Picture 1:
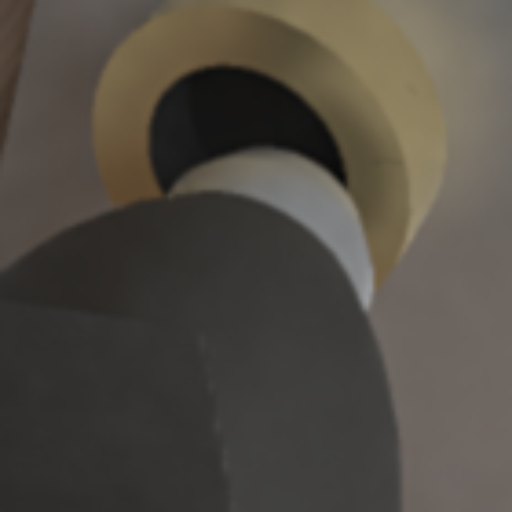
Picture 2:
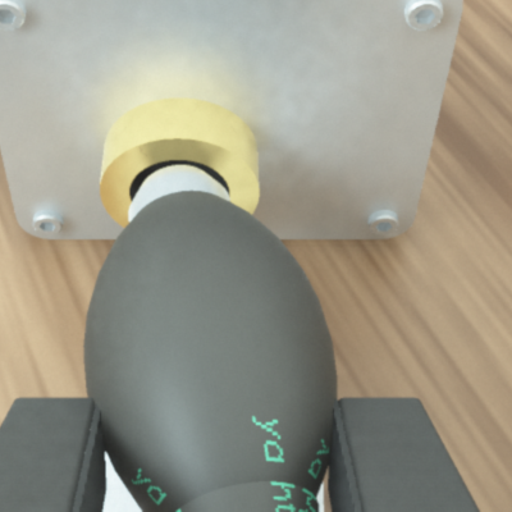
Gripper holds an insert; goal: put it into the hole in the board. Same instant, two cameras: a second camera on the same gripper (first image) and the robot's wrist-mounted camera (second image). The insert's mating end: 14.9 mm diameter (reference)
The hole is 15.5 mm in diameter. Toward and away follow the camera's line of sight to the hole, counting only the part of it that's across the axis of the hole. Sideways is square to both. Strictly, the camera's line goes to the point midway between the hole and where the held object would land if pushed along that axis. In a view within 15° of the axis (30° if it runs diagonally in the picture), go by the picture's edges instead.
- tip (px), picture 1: (285, 213)
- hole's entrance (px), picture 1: (245, 165)
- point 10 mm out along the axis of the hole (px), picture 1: (190, 234)
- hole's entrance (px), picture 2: (179, 194)
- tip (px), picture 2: (176, 192)
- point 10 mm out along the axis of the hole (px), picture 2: (177, 245)
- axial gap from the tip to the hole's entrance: 3.6 mm
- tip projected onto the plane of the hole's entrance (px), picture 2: (177, 174)
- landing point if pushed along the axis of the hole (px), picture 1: (303, 189)
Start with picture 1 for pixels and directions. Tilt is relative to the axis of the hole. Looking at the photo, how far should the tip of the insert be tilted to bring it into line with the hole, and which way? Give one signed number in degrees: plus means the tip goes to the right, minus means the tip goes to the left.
6.5°
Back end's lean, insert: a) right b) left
a
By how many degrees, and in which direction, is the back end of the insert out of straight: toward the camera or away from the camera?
8.1°, away from the camera
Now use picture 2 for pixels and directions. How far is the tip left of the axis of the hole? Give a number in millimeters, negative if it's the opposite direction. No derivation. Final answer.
0.5
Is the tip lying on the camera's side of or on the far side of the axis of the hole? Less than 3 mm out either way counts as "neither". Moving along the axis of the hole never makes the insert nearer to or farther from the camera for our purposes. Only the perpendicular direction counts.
camera's side
